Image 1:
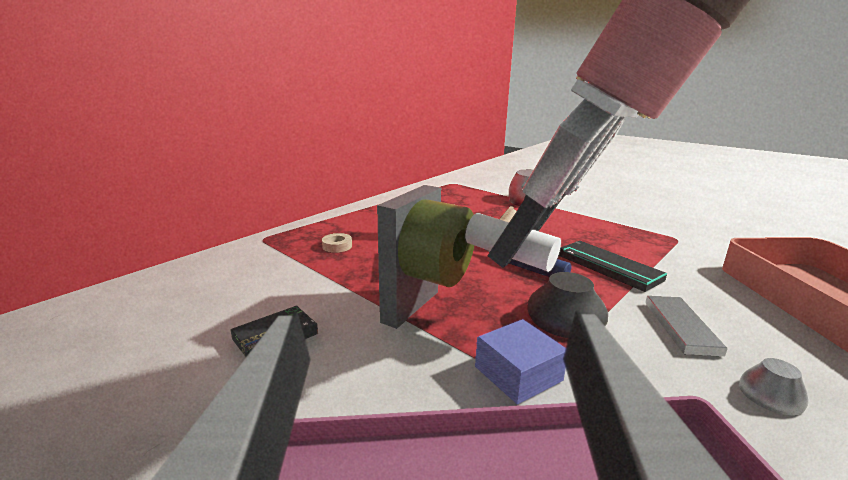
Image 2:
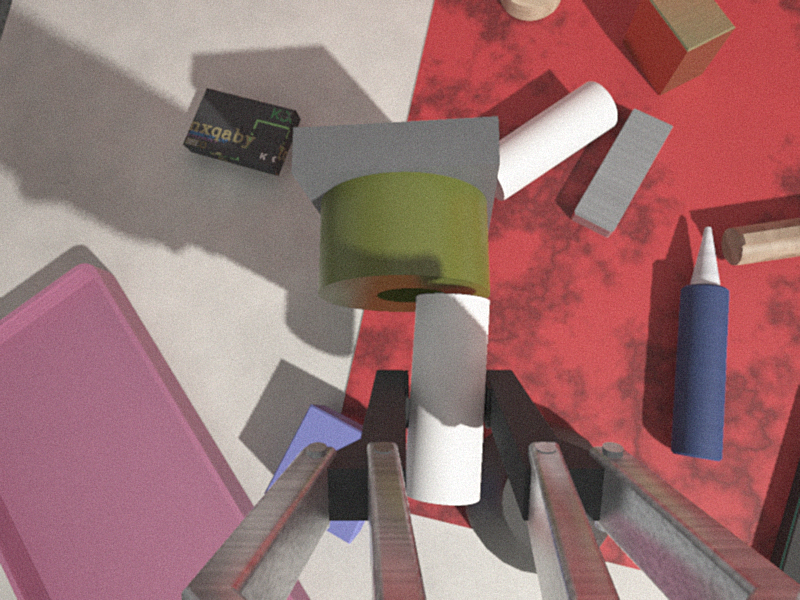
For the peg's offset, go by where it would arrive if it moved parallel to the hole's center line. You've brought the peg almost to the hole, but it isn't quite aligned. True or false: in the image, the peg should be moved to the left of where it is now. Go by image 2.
True

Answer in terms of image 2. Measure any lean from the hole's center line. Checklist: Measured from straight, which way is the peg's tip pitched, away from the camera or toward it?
The tip is pitched 4° toward the camera.

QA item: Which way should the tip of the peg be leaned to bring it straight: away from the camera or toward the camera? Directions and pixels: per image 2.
The tip should be leaned 4° away from the camera.

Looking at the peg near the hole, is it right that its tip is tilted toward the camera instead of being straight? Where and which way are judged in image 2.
Yes

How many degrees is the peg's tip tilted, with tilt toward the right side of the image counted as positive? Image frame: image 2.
4°

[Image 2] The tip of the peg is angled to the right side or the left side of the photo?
It is angled to the right side.

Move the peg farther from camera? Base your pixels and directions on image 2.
Yes

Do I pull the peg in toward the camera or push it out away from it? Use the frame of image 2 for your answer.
Push it out away from the camera, 10 mm.
